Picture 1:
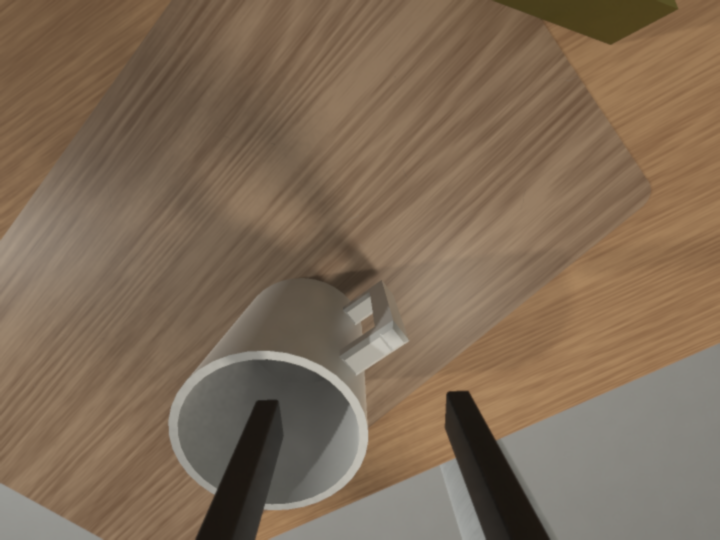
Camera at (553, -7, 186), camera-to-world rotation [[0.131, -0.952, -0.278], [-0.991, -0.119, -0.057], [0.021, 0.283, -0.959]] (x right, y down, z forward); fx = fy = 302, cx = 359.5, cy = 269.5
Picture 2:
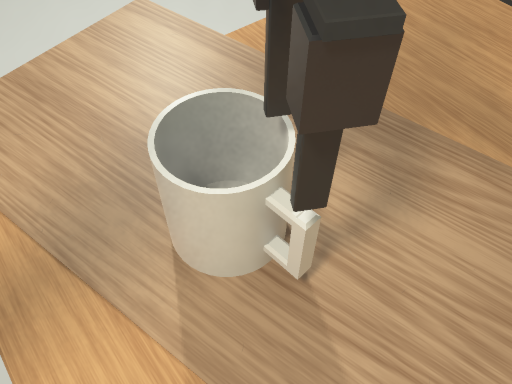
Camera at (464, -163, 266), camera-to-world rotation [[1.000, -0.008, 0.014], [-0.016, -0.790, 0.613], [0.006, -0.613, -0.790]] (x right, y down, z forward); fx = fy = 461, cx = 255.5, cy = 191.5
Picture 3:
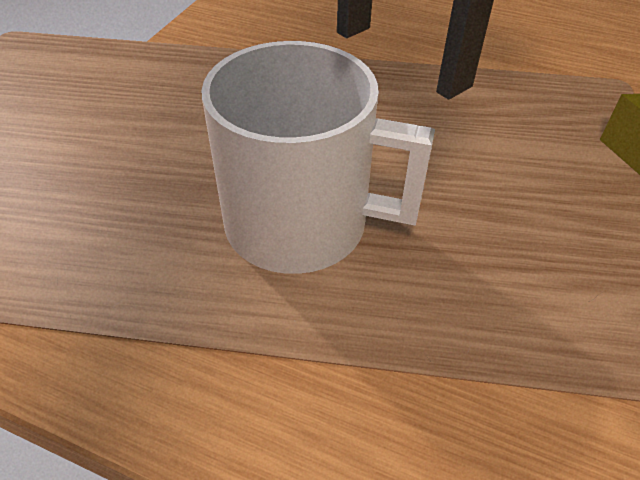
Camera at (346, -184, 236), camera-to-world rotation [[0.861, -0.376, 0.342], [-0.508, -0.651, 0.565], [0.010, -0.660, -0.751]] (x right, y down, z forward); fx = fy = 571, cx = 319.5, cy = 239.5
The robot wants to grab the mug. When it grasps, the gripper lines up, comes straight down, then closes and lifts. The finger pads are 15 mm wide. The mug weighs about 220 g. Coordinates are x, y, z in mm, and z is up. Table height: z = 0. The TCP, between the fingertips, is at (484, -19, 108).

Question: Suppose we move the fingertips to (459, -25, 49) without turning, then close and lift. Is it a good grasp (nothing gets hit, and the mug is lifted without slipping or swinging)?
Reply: Yes

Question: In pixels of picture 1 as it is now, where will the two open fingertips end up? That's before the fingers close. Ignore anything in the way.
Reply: (317, 372) and (414, 367)

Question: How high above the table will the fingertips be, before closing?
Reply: 49 mm

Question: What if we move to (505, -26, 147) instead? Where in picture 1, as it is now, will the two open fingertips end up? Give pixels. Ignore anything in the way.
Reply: (282, 489) and (577, 474)

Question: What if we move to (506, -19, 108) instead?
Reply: (286, 354) and (460, 346)

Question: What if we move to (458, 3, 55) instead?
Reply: (260, 376) and (362, 371)

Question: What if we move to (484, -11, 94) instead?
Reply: (269, 386) and (413, 379)
